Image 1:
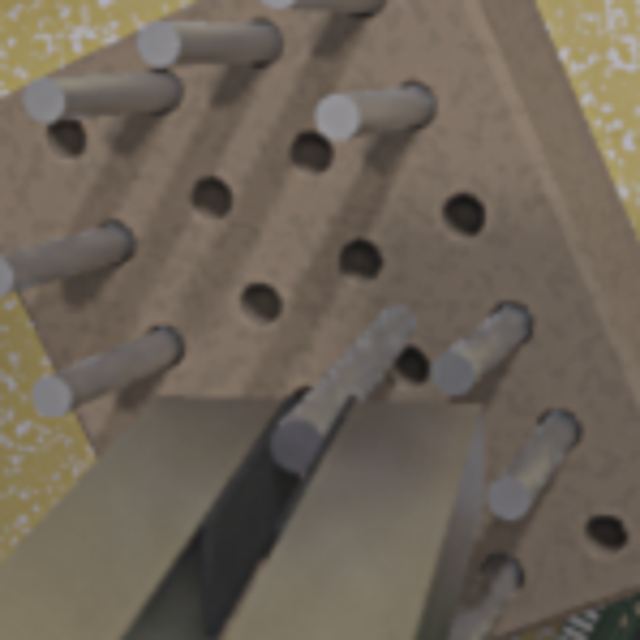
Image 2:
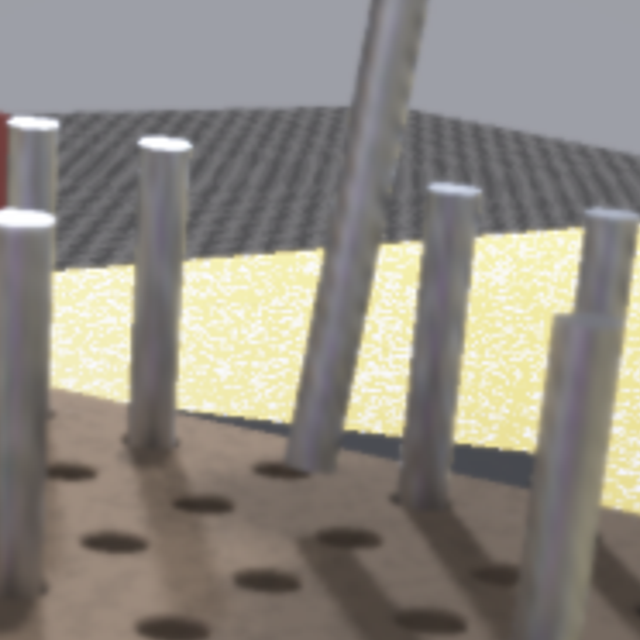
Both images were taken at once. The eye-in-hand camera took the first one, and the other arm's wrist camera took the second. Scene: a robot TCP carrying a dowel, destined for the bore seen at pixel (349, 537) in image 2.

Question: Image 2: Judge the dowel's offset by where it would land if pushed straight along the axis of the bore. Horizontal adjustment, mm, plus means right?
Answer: 3.9 mm
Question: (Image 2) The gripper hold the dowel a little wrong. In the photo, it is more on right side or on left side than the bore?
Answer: Left side
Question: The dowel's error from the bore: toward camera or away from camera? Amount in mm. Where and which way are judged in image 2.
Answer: Away from camera, 4.9 mm.
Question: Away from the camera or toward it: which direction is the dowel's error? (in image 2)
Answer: Away from the camera.
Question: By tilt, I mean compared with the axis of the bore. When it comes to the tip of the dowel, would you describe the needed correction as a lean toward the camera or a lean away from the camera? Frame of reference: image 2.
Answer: Away
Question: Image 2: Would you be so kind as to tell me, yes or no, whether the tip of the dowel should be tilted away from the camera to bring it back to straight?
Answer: Yes
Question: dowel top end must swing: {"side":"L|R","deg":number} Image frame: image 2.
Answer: {"side":"L","deg":6}
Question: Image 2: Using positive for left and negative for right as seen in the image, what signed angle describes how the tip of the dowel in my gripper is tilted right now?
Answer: 6°
